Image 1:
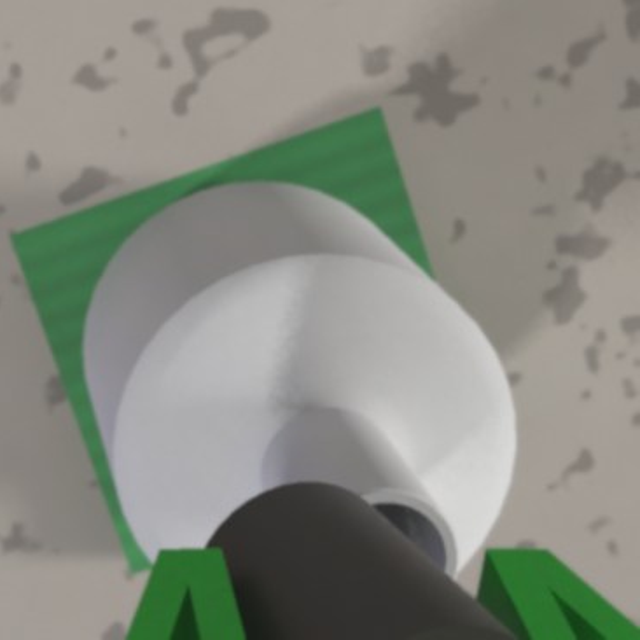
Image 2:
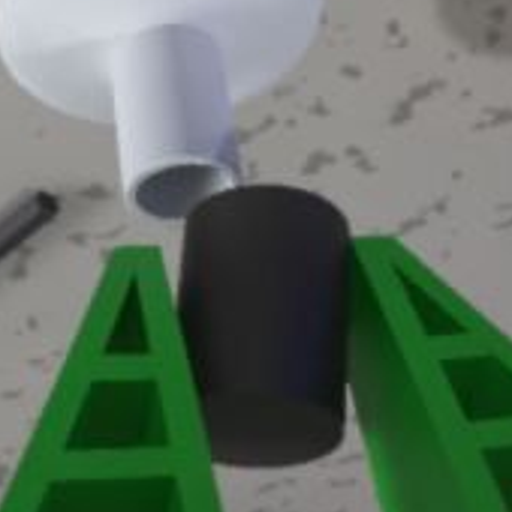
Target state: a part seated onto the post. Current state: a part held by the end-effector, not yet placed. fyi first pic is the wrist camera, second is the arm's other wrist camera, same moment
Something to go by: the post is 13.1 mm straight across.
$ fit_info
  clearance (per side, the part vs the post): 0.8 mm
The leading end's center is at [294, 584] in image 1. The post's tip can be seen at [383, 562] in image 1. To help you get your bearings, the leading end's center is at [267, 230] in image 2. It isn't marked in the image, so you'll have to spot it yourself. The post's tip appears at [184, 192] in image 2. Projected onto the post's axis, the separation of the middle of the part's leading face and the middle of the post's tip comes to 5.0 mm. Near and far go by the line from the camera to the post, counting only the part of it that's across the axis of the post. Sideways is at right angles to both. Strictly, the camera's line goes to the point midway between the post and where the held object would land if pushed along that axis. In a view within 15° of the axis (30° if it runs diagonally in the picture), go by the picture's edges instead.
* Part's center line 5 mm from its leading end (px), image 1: [320, 613]
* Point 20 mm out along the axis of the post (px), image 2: [204, 355]
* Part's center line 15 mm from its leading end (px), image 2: [259, 352]
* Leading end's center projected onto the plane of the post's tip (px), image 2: [260, 193]
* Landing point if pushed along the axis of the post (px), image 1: [281, 556]
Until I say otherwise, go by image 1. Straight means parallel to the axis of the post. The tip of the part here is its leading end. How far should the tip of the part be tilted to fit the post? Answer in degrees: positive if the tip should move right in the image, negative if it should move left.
+10°
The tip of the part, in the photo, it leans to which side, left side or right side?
left
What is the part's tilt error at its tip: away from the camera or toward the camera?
The tip is off by 5° toward the camera.
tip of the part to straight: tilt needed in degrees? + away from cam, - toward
+5°
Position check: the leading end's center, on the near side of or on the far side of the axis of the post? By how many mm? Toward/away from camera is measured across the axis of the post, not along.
4.6 mm to the near side
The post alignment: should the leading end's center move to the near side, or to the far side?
Far side
